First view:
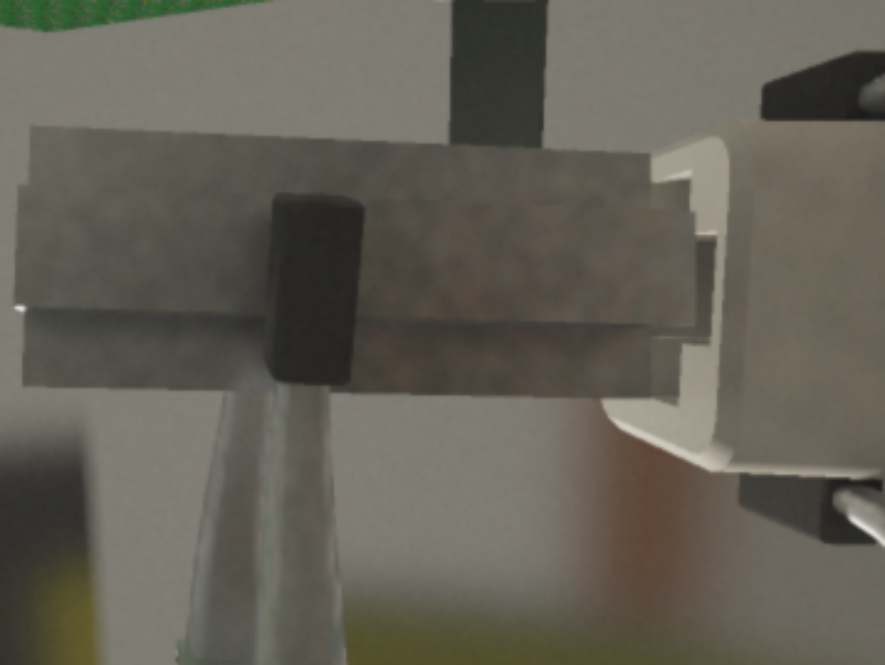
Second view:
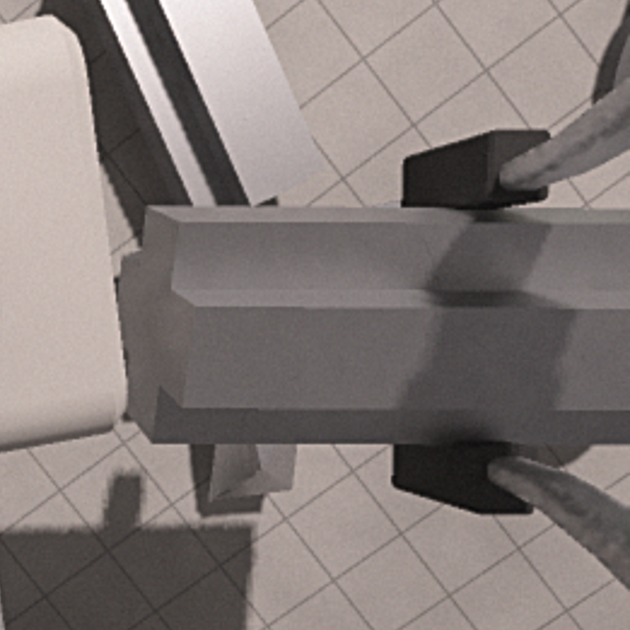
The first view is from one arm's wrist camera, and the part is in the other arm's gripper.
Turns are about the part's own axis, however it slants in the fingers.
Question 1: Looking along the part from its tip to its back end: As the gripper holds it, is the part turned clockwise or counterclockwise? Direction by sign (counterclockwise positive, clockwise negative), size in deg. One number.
-16
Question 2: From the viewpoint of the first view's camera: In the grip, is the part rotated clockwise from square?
No
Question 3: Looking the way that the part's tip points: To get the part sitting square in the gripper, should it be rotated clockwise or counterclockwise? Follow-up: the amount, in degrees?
Clockwise, 16°
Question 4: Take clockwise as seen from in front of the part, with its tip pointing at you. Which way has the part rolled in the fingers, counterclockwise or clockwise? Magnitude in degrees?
Clockwise, 16°
